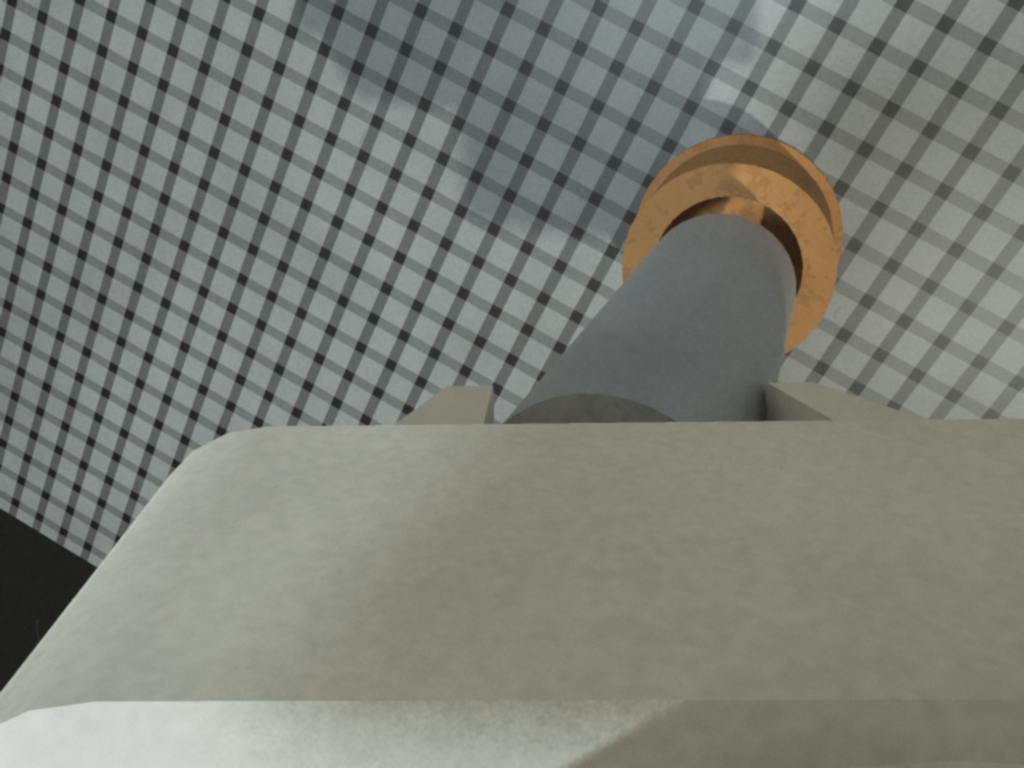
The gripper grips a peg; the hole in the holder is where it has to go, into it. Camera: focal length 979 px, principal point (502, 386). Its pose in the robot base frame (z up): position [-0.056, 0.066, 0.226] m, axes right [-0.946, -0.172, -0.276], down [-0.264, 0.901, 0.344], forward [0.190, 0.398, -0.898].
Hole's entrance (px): (726, 270)
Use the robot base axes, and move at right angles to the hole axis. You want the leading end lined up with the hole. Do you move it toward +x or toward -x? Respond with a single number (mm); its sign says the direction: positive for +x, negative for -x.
-1
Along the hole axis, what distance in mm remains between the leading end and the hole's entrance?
Hard to tell when looking along the axis: roughly 4 to 25 mm. A look from the side would help.
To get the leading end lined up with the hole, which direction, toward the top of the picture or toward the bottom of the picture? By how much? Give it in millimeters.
1 mm down
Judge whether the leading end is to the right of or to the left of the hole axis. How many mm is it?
0 mm
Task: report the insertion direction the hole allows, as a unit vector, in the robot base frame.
[0.00, 0.00, -1.00]
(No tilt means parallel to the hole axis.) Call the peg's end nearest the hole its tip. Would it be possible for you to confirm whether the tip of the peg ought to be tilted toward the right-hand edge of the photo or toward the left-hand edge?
It ought to be tilted toward the left-hand edge.
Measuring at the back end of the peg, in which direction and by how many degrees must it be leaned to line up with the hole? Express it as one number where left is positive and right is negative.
-3°
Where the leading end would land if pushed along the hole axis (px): (724, 267)
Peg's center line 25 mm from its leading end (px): (698, 327)
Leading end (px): (717, 288)
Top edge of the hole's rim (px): (732, 196)
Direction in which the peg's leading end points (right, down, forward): [0.32, -0.34, 0.88]
